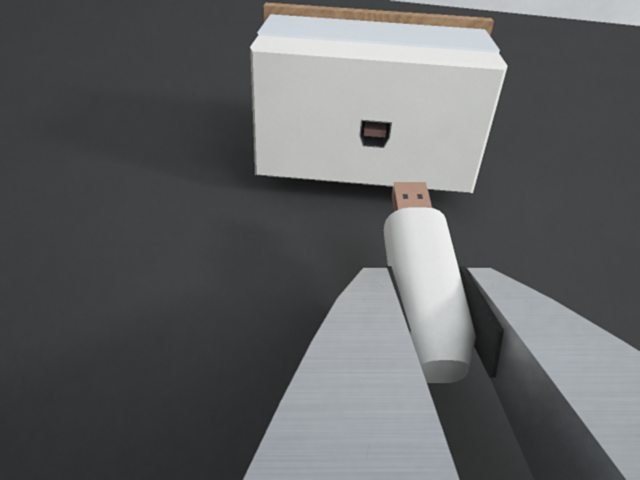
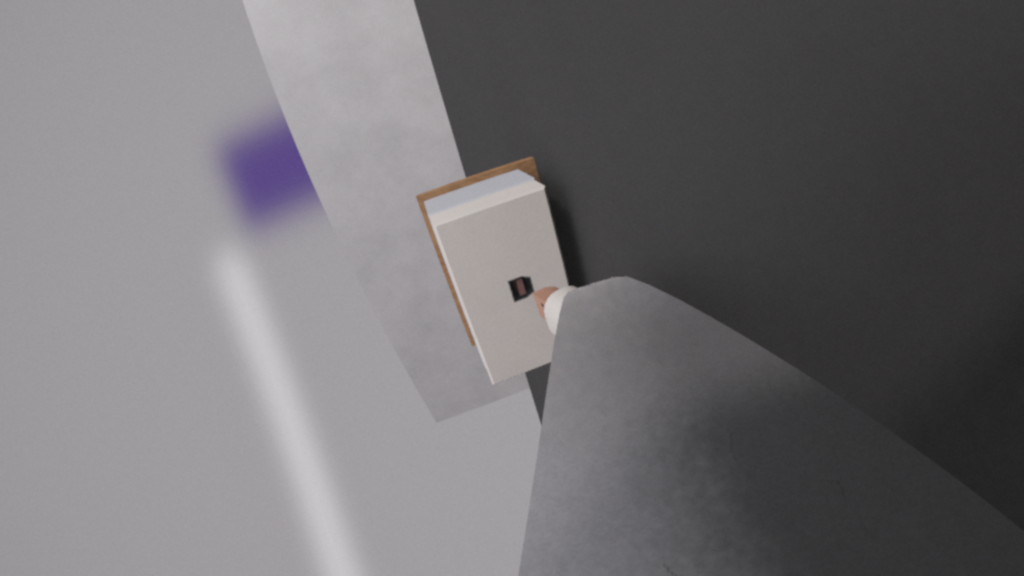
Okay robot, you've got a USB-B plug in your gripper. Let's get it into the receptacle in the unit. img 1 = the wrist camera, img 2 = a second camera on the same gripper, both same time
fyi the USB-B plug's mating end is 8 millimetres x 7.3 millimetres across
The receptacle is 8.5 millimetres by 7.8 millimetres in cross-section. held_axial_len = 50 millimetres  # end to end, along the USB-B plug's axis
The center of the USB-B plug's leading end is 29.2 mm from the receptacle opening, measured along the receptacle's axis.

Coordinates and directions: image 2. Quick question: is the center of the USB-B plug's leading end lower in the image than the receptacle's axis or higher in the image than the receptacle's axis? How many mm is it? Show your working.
Tip at (546, 299), receptacle at (521, 287)
Gap along the axis ≈ 29.2 mm
Pushed straight in, it lands at (520, 265)
Its miss has a component of 22.2 px up in the image
Scale that way ≈ 2.57 px/mm
Offset = 22.2 / 2.57 = 8.6 mm
Final answer: 8.6 mm higher

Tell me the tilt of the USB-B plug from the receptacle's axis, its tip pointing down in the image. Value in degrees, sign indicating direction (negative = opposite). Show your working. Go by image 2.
Tip at (546, 299)
10 mm back along its center line: (562, 309)
If it were straight, that would be at (558, 314)
The difference has a component of 4.2 px up in the image
At about 3.22 px/mm, that's 4.2 / 3.22 = 1.3 mm
Its back end leans asin(1.3 / 10) = 7° that way, so its tip points down in the image
Final answer: 7

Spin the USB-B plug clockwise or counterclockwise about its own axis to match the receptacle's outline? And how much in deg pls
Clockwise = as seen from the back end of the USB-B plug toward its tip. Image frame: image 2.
2° clockwise

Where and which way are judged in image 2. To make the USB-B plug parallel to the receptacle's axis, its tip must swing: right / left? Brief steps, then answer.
Tip at (546, 299)
10 mm back along its center line: (562, 309)
If it were straight, that would be at (558, 314)
The difference has a component of 4.2 px right
At about 3.39 px/mm, that's 4.2 / 3.39 = 1.2 mm
Its back end leans asin(1.2 / 10) = 7° that way, so its tip points left
Final answer: right
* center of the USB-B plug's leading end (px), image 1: (407, 192)
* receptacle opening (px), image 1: (374, 134)
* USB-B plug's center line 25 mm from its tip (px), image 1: (421, 267)
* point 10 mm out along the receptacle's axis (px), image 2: (529, 299)
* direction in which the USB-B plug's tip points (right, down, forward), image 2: [-0.36, -0.25, 0.90]
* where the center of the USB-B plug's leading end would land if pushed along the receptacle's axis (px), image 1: (402, 142)

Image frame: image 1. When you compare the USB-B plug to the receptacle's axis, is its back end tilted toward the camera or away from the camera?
away

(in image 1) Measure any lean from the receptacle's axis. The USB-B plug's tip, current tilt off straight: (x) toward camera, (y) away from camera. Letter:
x

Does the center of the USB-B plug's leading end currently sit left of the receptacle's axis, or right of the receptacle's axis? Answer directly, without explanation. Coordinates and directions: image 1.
right

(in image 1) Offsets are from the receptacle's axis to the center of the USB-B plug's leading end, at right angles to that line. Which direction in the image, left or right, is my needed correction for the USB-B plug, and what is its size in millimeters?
Left, 8.0 mm
